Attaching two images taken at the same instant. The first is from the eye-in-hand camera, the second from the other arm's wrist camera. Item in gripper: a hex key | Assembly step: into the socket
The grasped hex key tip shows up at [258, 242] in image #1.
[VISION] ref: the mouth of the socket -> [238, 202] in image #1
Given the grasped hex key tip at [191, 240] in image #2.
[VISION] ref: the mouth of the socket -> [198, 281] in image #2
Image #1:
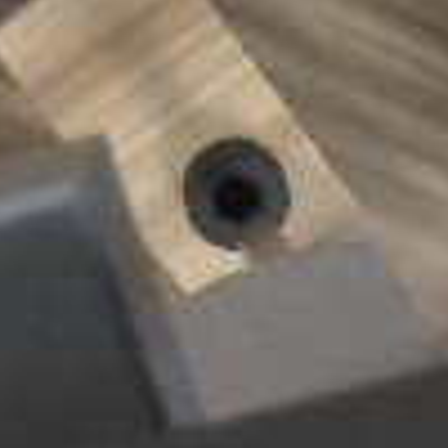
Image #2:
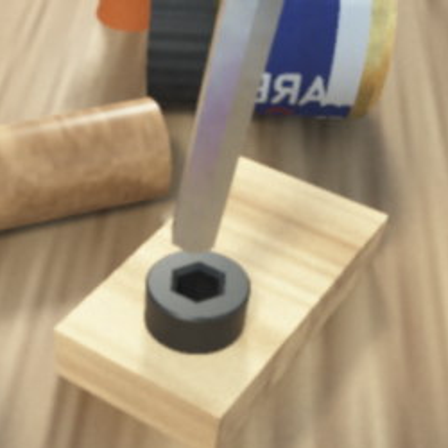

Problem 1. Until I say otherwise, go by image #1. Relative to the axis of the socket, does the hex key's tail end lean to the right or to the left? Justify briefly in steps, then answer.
Tip at [258, 242]
10 mm back along its center line: [271, 261]
If it were straight, that would be at [266, 268]
The difference has a component of 6.7 px to the right
At about 7.6 px/mm, that's 6.7 / 7.6 = 0.9 mm
Its tail end leans asin(0.9 / 10) = 5° that way, so its tip points to the left
=> right
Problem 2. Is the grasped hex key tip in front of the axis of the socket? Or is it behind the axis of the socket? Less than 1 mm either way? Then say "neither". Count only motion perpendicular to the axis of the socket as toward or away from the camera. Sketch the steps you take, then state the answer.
Image #1: tip at [258, 242], socket at [238, 202]
Image #2: tip at [191, 240], socket at [198, 281]
Let g be the gap along the axis, d the offset away from image #1's camera, and s the offset to the right in image #1
s ≈ 1.1 mm
In image #1 it looks 6.1 mm out along the axis: 0.33 g + 0.94 d - 0.01 s = 6.1
In image #2 it looks 5.4 mm out along the axis: 0.74 g - 0.45 d - 0.5 s = 5.4
Solving: g = 9.9 mm, d = 3.0 mm
=> behind
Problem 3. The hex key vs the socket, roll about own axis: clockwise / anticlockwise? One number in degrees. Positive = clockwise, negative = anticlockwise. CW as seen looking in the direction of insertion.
-4
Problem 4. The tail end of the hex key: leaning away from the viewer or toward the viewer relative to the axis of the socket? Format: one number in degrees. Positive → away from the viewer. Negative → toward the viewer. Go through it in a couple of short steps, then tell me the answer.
Tip at [258, 242]
10 mm back along its center line: [271, 261]
If it were straight, that would be at [266, 268]
The difference has a component of 5.2 px toward the viewer
At about 7.02 px/mm, that's 5.2 / 7.02 = 0.7 mm
Its tail end leans asin(0.7 / 10) = 4° that way, so its tip points away from the viewer
=> -4
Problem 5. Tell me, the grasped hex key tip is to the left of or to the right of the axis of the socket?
right
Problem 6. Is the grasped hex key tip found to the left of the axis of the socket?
no
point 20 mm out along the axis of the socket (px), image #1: [252, 250]
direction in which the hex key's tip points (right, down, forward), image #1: [-0.21, -0.11, 0.97]
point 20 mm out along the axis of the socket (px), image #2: [211, 164]
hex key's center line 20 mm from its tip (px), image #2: [224, 108]
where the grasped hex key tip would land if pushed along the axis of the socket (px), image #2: [186, 294]
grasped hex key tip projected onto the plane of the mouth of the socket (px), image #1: [251, 218]
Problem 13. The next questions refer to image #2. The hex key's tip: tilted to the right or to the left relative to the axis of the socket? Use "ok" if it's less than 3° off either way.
left
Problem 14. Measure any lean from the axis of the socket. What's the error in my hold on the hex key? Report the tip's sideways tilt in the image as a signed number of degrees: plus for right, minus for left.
-7°
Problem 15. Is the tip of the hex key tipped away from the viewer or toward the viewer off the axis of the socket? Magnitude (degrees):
1° away
